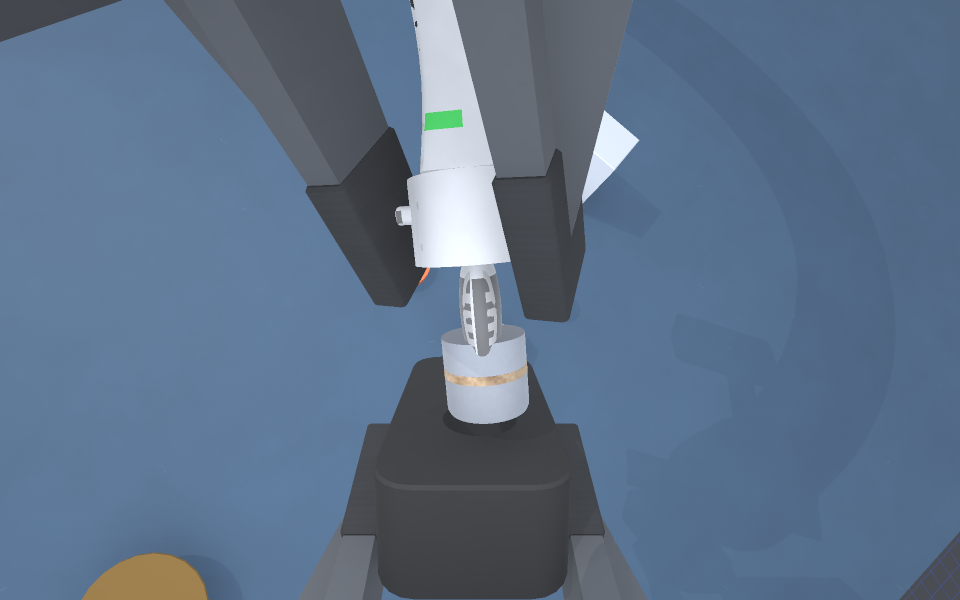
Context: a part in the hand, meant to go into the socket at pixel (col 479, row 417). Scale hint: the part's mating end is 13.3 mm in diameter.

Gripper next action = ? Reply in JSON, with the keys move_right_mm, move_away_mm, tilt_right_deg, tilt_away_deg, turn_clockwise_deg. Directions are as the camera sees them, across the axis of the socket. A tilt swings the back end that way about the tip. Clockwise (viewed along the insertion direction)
{"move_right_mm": -1.6, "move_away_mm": 7.9, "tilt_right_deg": 5, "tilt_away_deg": -1, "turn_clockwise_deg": 0}

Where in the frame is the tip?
[488, 406]

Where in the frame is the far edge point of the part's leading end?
[488, 392]

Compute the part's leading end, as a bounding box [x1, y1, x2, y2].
[450, 391, 527, 423]

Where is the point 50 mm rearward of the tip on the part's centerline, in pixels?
[462, 78]

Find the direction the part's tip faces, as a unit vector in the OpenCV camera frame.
[0.08, 0.98, 0.17]

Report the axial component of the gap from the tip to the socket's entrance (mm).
6 mm

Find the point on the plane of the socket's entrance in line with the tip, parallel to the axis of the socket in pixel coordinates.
[488, 439]

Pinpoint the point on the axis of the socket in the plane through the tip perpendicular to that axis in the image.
[479, 387]
